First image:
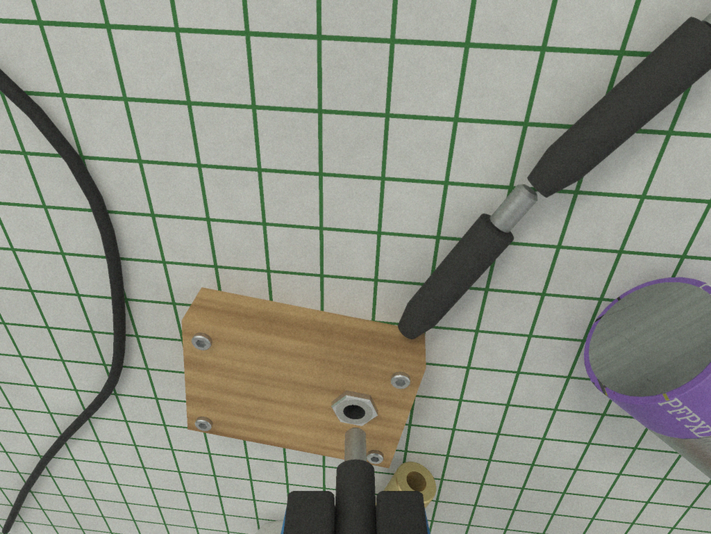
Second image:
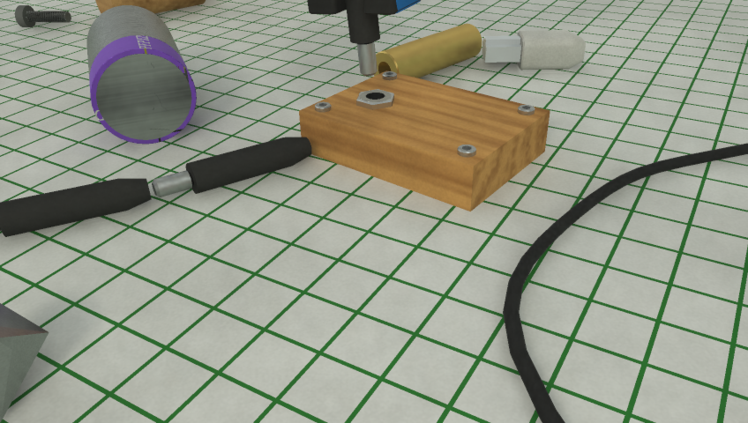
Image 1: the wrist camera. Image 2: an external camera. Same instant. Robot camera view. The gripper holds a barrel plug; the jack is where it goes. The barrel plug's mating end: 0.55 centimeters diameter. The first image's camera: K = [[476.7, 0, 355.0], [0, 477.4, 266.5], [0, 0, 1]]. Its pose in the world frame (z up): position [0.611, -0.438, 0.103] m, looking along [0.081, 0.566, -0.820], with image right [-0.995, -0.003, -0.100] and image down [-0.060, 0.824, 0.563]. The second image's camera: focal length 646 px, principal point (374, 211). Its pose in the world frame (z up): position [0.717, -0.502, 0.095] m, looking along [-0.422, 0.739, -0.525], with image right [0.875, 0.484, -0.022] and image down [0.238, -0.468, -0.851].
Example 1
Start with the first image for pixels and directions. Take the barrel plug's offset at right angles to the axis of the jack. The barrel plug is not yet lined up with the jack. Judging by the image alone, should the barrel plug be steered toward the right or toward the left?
Toward the left
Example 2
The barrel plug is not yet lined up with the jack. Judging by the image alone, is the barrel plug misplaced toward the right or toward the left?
Toward the right
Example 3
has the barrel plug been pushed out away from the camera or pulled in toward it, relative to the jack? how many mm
pulled in toward the camera, 2 mm
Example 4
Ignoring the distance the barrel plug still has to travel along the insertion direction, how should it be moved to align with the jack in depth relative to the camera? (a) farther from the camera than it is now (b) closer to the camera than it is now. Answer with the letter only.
a
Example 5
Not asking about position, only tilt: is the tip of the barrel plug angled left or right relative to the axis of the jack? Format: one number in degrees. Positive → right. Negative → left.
-6
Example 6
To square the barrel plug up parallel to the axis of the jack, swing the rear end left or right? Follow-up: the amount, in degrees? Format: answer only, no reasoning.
Left, 6 degrees
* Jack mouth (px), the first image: (354, 412)
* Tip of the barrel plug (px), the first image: (355, 432)
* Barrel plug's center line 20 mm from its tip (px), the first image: (355, 506)
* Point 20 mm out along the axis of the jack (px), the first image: (345, 478)
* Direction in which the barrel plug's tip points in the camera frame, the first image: [0.00, -0.57, 0.82]
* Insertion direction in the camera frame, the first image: [0.10, -0.56, 0.82]
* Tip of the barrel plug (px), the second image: (369, 74)
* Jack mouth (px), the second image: (375, 96)
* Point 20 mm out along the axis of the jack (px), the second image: (374, 34)
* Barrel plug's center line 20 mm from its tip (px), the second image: (361, 9)
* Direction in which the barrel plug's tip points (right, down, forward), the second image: [0.10, 0.87, 0.47]
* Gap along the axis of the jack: 0.008 m
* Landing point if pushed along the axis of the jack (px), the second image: (369, 97)
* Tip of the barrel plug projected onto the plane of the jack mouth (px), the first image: (358, 408)
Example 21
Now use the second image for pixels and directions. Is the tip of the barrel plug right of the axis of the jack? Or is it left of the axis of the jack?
Left
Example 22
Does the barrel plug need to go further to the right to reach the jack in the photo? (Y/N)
Y
